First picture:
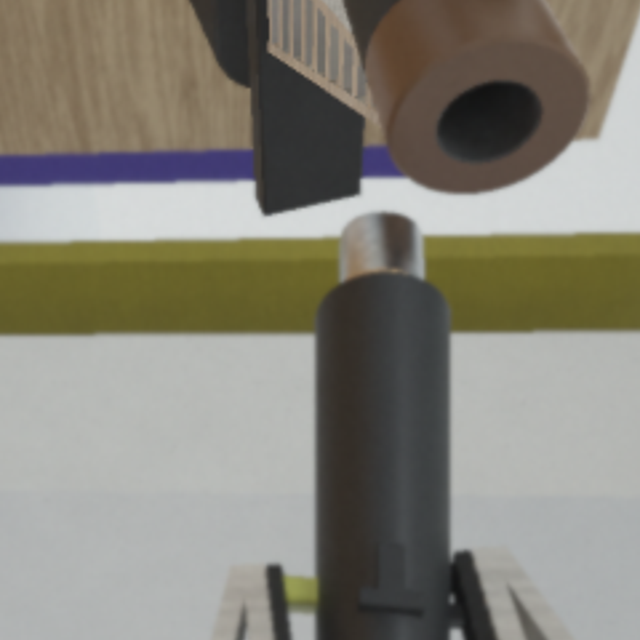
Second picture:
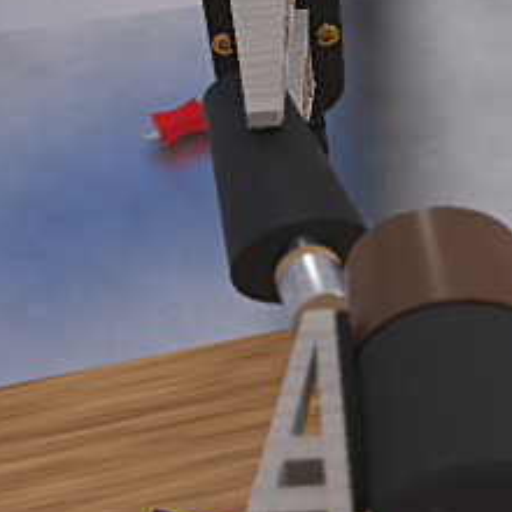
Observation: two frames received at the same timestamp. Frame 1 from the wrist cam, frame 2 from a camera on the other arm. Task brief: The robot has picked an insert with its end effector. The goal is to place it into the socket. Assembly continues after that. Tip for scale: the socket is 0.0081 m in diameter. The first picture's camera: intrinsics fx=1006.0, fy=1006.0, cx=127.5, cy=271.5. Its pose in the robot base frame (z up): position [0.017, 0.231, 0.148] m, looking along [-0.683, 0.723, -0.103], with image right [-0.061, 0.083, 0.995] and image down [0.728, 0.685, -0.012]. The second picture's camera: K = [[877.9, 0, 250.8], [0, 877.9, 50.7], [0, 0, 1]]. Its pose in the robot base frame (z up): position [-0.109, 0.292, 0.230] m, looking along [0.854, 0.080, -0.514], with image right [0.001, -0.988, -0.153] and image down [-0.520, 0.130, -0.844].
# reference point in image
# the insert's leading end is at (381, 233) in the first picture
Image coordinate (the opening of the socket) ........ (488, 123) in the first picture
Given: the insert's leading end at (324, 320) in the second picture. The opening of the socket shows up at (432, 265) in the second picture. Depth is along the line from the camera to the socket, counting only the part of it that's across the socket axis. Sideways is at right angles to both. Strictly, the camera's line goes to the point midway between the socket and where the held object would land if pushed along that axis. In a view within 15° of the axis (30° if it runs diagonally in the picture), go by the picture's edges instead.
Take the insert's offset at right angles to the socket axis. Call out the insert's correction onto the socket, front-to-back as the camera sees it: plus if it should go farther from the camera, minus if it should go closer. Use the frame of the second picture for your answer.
-8 mm

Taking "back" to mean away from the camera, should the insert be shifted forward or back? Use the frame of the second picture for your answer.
forward

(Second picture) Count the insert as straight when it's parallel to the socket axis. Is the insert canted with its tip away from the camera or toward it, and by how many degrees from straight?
Tip toward the camera, 9°

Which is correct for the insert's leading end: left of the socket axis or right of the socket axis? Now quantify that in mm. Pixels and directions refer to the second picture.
Left, 11 mm

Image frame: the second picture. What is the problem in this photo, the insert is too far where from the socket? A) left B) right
A

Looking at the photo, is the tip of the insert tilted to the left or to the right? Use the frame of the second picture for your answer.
To the right.

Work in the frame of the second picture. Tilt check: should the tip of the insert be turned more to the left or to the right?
left
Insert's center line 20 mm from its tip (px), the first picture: (381, 441)
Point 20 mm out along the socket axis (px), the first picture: (565, 303)
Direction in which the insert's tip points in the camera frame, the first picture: [0.13, -0.84, 0.52]
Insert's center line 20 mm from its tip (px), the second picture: (283, 206)
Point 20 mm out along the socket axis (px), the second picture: (402, 124)
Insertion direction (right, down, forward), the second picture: [0.00, 0.58, -0.81]
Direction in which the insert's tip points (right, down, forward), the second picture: [0.17, 0.41, -0.90]
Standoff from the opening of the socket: 1 mm
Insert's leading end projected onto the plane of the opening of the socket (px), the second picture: (325, 328)
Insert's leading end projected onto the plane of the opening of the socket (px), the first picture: (379, 225)

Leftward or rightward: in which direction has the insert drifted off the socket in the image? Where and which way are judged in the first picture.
Leftward

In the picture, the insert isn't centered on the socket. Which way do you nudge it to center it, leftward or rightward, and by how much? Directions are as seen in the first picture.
Rightward, 11 mm

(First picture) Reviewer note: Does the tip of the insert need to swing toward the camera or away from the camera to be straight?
The tip needs to swing 8° away from the camera.
